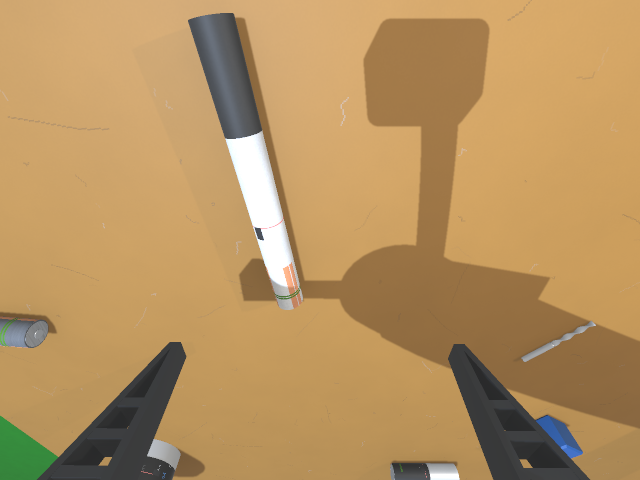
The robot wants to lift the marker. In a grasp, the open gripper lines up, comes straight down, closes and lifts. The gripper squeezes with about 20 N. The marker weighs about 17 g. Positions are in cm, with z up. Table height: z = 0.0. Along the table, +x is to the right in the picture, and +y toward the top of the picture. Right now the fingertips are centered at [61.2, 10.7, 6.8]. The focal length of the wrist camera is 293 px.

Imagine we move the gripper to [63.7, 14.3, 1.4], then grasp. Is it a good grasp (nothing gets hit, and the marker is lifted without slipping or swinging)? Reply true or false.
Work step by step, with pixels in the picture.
Open fingertips: [262, 202] and [480, 204]
Their height above the table: 1.4 cm
Way in: a finger hits the marker at [256, 195].
Answer: false

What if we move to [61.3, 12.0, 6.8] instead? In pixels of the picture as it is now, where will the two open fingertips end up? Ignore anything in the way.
[177, 326] and [462, 328]

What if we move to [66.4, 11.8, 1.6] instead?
[319, 249] and [519, 251]

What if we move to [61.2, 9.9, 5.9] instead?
[197, 343] and [437, 345]

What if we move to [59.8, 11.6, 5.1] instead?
[159, 300] and [406, 302]

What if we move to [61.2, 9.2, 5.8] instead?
[199, 351] and [433, 353]

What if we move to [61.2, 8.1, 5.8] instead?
[206, 368] and [428, 369]

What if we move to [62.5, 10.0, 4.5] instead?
[235, 316] and [457, 317]
